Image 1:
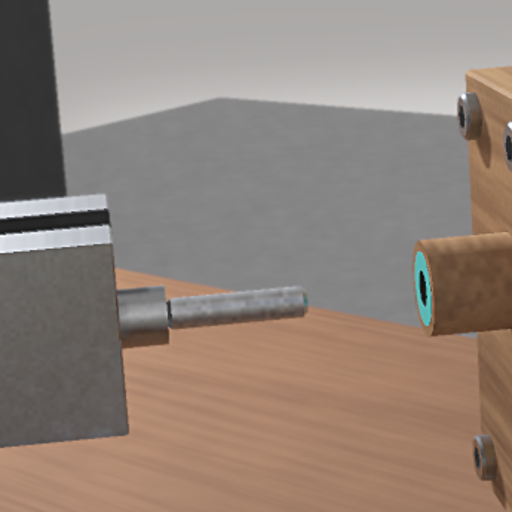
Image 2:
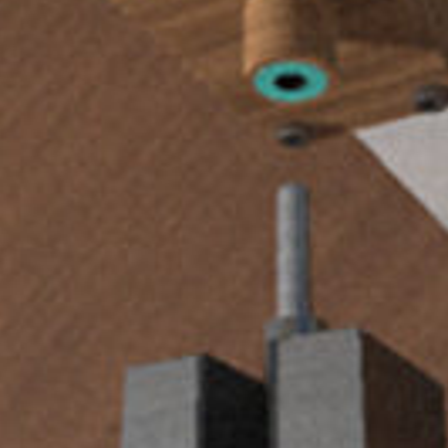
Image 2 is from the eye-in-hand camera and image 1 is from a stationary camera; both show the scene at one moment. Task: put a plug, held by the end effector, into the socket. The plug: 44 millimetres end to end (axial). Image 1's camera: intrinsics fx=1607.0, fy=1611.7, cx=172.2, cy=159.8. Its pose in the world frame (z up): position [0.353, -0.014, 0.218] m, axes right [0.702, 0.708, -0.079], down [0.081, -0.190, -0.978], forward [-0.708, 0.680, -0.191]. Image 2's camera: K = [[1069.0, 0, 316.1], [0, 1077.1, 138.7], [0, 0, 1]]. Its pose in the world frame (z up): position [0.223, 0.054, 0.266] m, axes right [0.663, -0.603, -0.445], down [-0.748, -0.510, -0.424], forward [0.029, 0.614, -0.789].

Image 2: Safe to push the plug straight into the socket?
Yes. It's lined up and straight, so guide it straight in.
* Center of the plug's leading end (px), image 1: [306, 301]
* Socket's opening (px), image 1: [423, 288]
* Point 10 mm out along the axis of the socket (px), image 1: [346, 295]
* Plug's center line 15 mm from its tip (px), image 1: [189, 312]
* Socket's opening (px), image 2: [291, 82]
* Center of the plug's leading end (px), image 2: [294, 186]
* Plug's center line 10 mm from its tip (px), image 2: [295, 262]
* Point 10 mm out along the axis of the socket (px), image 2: [291, 149]
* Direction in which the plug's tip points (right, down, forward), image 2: [-0.02, -0.88, 0.48]
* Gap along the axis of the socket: 15.2 mm
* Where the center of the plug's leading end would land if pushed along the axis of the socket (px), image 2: [293, 82]
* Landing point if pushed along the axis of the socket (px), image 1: [423, 290]
